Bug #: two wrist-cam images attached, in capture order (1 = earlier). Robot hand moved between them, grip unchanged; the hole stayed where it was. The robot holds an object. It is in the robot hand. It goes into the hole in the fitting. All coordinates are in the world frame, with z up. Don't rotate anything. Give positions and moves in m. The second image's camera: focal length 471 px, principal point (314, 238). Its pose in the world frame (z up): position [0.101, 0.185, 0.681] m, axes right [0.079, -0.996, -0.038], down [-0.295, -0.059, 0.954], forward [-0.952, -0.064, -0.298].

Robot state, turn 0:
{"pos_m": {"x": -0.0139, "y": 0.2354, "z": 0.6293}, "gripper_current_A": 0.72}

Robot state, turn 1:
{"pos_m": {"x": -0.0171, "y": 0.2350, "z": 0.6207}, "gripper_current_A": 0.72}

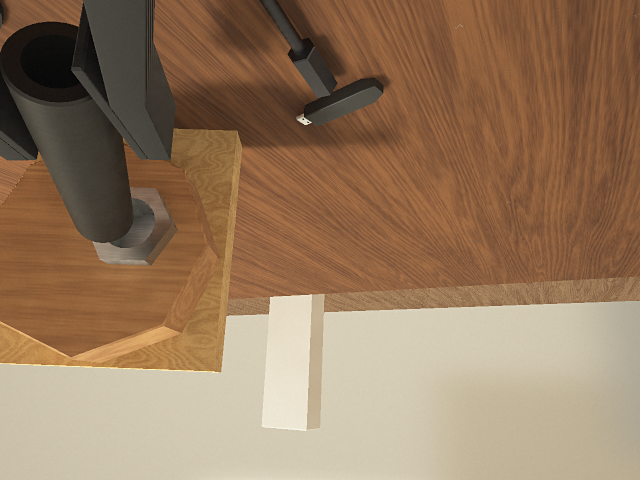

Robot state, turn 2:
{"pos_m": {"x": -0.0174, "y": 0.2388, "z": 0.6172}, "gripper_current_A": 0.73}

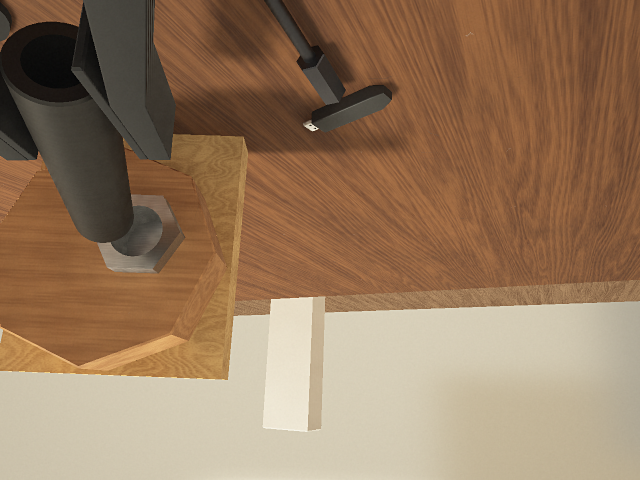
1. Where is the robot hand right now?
{"x": -0.0174, "y": 0.2388, "z": 0.6172}
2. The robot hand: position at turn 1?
{"x": -0.0171, "y": 0.2350, "z": 0.6207}
